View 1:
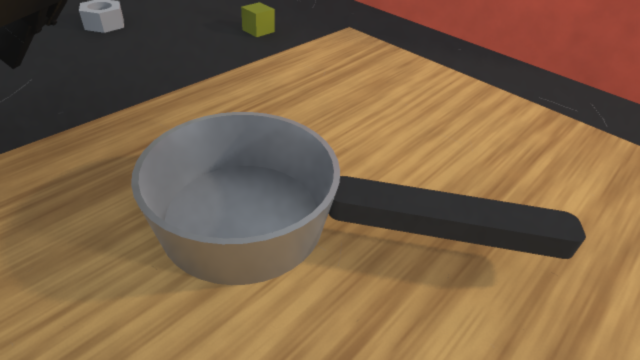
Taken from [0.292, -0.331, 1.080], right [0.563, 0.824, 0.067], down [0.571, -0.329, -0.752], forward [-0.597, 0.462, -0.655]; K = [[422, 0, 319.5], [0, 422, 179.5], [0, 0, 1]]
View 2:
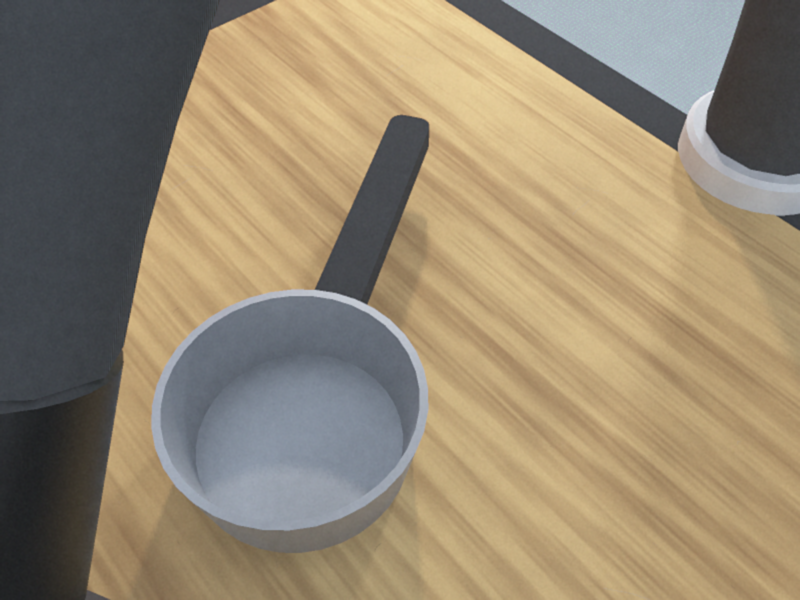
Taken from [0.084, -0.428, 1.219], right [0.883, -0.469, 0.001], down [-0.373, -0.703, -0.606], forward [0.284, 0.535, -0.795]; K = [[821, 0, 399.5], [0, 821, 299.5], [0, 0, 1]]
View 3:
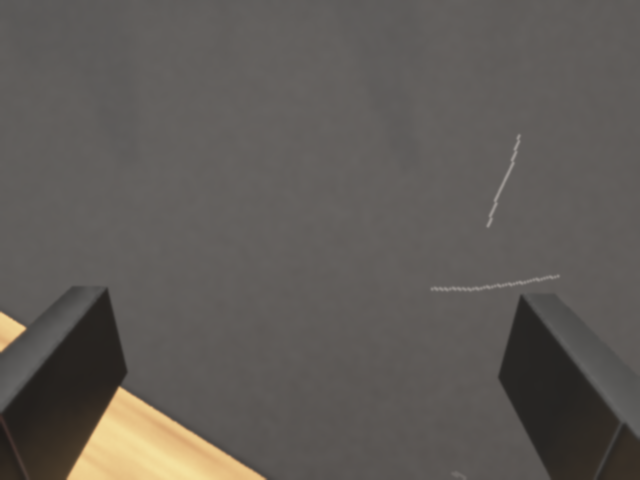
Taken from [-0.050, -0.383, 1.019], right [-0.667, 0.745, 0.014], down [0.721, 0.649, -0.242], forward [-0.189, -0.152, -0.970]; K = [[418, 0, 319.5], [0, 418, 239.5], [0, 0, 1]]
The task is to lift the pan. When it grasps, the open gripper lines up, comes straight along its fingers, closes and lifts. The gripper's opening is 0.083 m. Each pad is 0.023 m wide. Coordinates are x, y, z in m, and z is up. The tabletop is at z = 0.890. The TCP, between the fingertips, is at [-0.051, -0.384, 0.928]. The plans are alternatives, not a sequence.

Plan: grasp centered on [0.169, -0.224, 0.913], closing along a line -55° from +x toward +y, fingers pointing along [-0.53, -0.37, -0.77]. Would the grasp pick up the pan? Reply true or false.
true

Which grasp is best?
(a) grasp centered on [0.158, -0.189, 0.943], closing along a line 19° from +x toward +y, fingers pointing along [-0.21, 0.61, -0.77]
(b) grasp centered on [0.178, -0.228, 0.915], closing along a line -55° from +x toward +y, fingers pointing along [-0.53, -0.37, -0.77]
(b)
